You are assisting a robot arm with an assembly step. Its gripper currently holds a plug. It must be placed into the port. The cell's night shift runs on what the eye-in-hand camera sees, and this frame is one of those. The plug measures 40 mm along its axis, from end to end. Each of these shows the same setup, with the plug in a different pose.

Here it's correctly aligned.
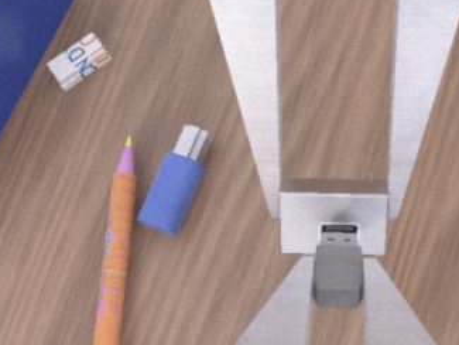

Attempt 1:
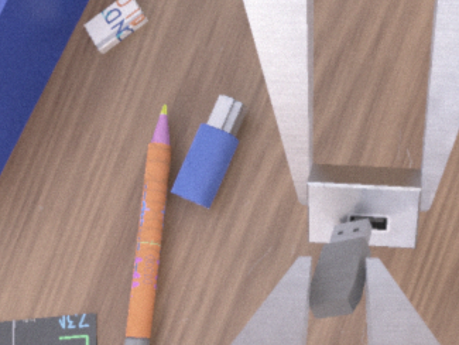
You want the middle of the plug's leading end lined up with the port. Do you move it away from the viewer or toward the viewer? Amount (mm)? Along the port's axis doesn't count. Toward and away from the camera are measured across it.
toward, 0.6 mm

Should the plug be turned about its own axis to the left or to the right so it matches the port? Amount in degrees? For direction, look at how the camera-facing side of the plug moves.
right, 20°

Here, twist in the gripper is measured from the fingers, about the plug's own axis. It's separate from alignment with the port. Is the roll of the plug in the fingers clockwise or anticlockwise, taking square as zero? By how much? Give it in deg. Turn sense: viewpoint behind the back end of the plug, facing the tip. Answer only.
anticlockwise, 21°

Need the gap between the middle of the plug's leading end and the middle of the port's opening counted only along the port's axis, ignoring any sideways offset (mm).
3.0 mm

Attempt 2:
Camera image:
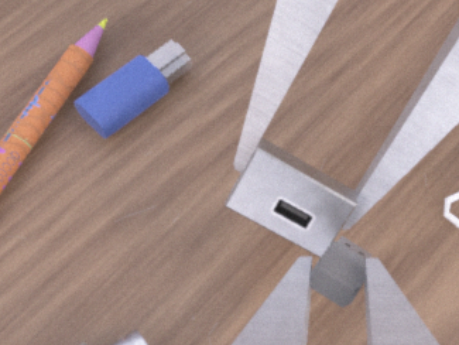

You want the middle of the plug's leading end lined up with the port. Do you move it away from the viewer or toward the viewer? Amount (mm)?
toward, 12.3 mm

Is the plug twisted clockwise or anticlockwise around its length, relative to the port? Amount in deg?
anticlockwise, 1°

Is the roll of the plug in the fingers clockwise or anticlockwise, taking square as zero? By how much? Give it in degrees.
clockwise, 29°

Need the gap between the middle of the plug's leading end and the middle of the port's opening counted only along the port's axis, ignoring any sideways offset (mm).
1.5 mm

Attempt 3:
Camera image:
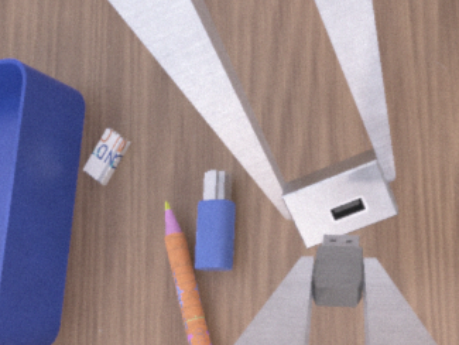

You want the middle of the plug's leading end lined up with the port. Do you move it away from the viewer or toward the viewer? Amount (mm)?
toward, 2.2 mm

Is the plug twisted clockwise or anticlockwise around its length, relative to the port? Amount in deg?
clockwise, 24°

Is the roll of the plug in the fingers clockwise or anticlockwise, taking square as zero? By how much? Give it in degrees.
0°

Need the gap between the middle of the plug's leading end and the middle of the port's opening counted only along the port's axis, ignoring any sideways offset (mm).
22.7 mm

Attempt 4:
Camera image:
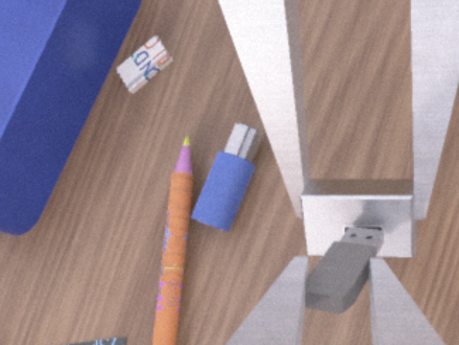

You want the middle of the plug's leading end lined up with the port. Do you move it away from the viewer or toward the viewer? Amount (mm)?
away, 1.5 mm

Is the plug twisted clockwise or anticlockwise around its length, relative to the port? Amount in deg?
clockwise, 2°

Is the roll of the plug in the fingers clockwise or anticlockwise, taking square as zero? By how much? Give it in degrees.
anticlockwise, 4°

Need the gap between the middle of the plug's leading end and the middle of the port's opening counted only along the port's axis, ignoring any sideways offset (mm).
2.5 mm

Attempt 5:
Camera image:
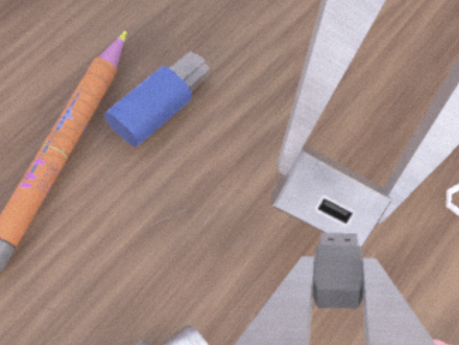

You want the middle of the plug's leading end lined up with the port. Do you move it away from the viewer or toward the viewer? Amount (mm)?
toward, 1.7 mm

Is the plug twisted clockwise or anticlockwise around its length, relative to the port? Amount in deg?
anticlockwise, 30°

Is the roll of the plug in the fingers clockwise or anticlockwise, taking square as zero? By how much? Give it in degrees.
0°

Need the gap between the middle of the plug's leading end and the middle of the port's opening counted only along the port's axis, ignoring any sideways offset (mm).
21.0 mm

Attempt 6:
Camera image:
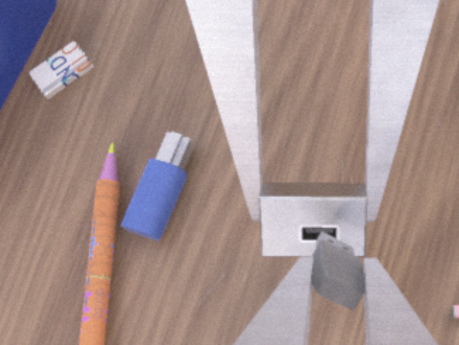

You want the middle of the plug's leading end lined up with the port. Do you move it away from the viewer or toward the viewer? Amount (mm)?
away, 0.6 mm

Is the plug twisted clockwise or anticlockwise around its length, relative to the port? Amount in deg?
clockwise, 28°

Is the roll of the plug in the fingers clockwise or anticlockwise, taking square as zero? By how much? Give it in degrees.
clockwise, 27°

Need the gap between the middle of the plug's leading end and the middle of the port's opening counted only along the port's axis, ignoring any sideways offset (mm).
10.6 mm

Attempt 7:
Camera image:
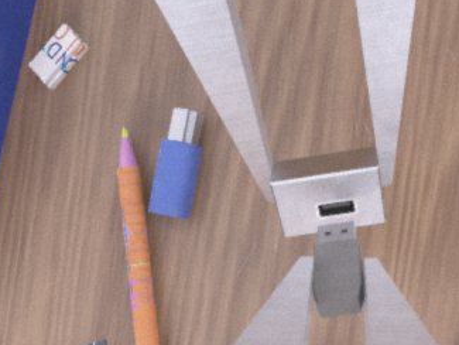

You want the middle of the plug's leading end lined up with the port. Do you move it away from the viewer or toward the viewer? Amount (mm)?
toward, 0.1 mm

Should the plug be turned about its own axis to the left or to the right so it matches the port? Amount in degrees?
0°

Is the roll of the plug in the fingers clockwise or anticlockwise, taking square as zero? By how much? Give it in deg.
anticlockwise, 10°

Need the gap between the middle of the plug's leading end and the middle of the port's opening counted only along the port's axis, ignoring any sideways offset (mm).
12.3 mm
